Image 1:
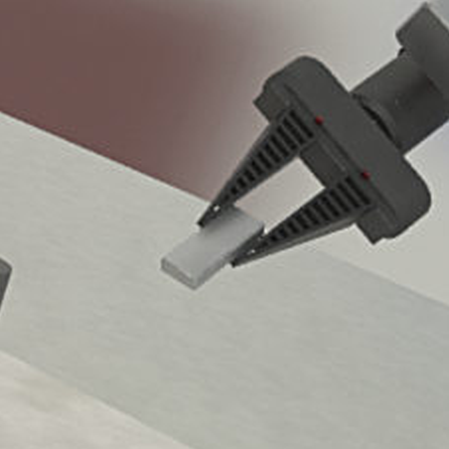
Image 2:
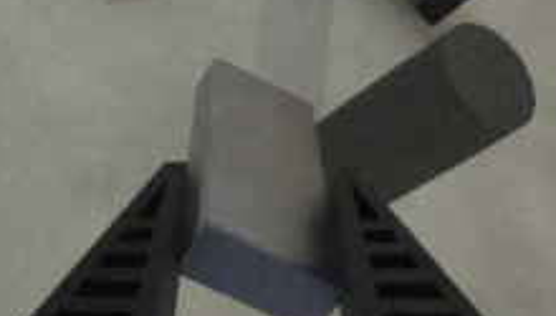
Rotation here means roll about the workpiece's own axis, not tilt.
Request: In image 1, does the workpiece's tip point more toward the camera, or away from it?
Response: Toward
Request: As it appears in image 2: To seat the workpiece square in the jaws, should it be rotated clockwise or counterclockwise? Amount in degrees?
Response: Counterclockwise, 28°
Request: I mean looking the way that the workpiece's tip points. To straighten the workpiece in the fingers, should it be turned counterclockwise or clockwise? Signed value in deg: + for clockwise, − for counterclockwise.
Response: -28
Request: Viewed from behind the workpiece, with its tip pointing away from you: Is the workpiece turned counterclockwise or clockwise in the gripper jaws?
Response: Clockwise
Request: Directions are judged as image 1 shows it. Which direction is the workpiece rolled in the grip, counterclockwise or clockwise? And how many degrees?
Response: Counterclockwise, 28°
